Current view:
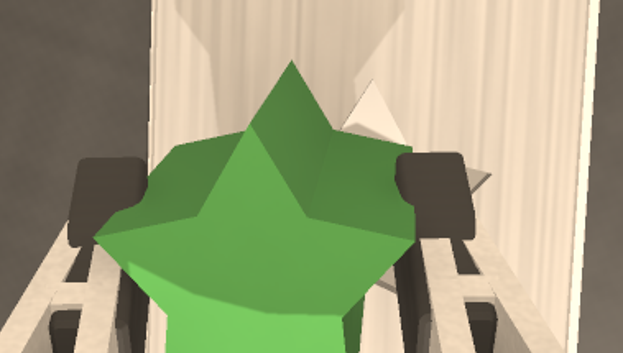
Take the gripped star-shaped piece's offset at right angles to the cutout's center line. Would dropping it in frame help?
Yes
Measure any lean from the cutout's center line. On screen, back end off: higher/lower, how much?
Lower, 8°
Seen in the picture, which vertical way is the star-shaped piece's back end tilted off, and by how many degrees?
Down, 8°
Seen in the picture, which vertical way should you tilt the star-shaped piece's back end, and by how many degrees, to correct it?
Up, 8°
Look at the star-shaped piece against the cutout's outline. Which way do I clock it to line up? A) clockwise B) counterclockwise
A
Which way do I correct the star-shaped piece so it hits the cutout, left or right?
right
